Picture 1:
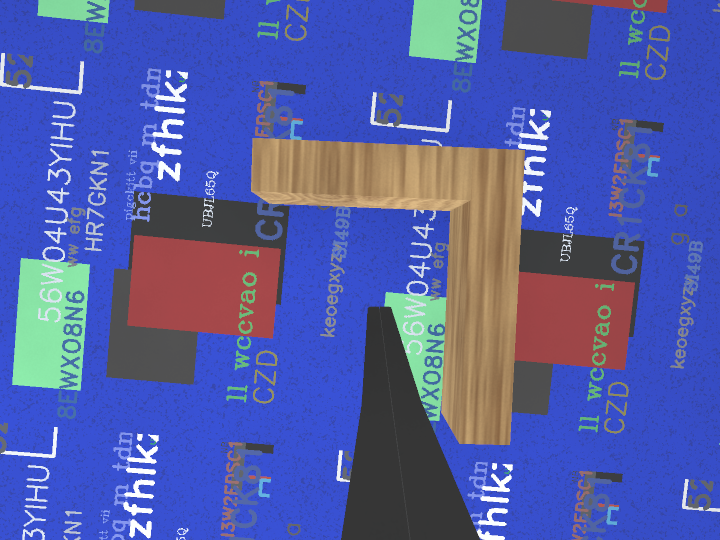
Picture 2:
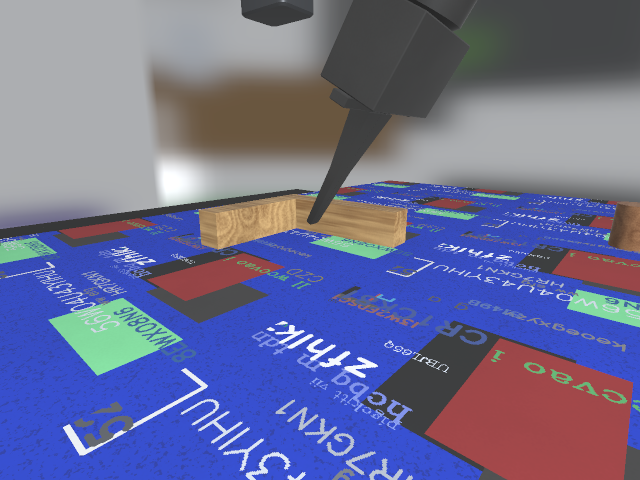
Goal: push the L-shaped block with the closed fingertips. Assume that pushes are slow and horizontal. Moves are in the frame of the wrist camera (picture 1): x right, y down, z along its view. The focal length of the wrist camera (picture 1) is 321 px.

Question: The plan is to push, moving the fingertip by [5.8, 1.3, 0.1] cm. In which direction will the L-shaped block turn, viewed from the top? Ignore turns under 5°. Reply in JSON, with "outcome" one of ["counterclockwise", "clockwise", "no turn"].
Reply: {"outcome": "counterclockwise"}

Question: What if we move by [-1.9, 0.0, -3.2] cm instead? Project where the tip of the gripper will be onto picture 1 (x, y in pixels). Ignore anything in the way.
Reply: [325, 322]

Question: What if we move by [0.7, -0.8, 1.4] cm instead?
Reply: [393, 289]

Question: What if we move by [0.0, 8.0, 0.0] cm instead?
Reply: [379, 500]

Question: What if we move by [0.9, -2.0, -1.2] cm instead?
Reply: [404, 261]
